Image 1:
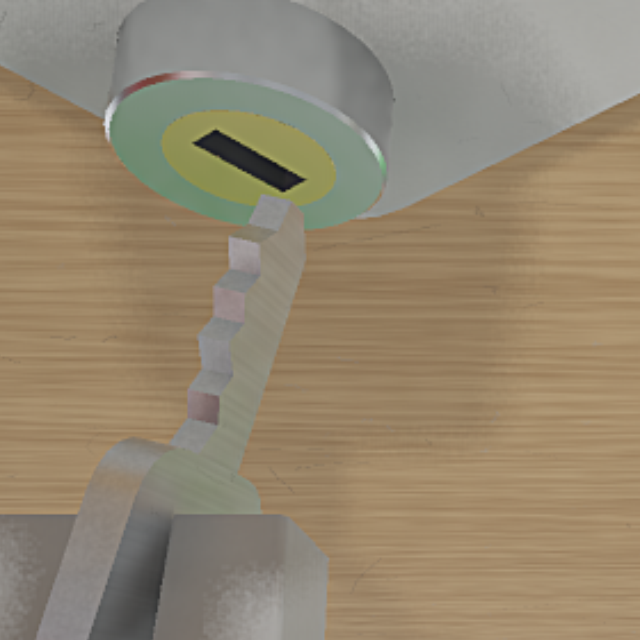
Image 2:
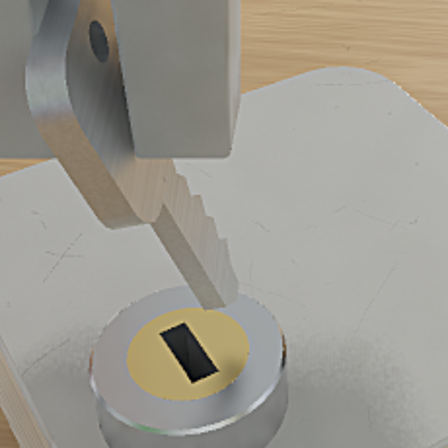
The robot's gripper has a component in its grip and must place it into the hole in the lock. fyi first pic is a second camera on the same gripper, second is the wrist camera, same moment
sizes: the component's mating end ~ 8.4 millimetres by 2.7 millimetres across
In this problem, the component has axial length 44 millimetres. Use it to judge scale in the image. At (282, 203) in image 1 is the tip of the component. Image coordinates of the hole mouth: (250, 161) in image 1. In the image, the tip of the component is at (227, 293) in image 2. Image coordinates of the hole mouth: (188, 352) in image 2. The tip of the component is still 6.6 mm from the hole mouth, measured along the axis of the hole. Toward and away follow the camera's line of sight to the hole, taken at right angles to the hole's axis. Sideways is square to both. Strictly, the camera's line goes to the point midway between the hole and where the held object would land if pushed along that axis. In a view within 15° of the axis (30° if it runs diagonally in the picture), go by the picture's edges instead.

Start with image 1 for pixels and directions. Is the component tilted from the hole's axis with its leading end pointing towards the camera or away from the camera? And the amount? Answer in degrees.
14° towards
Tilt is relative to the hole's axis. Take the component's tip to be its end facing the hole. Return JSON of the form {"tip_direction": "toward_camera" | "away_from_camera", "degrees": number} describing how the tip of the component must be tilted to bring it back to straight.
{"tip_direction": "away_from_camera", "degrees": 14}
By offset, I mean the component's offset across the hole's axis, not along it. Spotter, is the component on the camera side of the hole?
Yes
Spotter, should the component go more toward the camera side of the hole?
No
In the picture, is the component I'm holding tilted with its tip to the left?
No
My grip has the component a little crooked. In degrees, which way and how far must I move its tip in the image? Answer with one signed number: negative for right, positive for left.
11°
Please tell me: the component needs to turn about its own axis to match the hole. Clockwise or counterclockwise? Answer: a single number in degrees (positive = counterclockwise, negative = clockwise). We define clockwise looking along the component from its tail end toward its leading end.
+34
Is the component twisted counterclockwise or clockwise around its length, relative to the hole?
Clockwise
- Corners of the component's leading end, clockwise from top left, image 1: (261, 193), (292, 200), (303, 213), (273, 206)
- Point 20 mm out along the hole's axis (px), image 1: (227, 366)
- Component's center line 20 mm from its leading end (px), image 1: (210, 427)
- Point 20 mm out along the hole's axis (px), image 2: (173, 227)
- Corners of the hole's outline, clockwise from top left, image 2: (158, 333), (184, 322), (219, 371), (192, 384)
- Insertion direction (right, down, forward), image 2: [-0.03, 0.79, 0.61]
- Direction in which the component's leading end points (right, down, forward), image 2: [0.24, 0.67, 0.70]
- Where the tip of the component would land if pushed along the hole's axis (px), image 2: (230, 331)
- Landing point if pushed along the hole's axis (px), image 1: (289, 137)
